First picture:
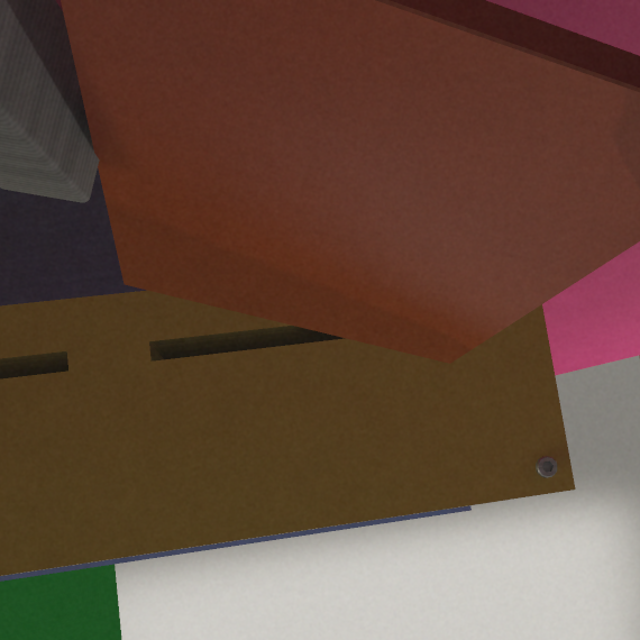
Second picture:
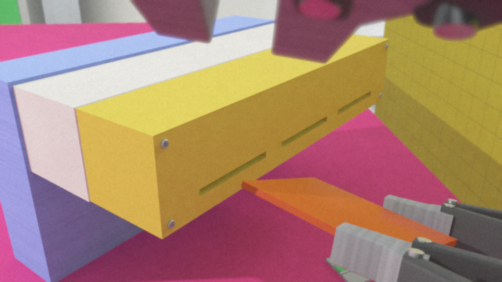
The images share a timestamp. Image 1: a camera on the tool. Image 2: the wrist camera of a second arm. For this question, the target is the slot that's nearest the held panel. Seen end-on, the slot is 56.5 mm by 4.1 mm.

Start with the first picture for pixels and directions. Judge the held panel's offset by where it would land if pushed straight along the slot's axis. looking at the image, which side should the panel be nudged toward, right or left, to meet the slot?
left

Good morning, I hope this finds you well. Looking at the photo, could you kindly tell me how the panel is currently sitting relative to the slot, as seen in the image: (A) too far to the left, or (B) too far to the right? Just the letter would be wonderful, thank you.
B

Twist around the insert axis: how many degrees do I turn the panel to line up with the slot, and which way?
19°, counterclockwise

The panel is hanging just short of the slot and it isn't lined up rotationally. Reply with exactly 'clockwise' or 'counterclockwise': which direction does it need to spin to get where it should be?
counterclockwise

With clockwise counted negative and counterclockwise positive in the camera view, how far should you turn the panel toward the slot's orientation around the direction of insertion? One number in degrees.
+19°

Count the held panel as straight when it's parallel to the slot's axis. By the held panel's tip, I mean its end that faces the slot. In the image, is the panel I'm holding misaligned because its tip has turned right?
No

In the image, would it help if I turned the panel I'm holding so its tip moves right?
Yes

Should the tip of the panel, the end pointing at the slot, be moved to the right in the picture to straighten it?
Yes

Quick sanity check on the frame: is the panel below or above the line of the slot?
Below
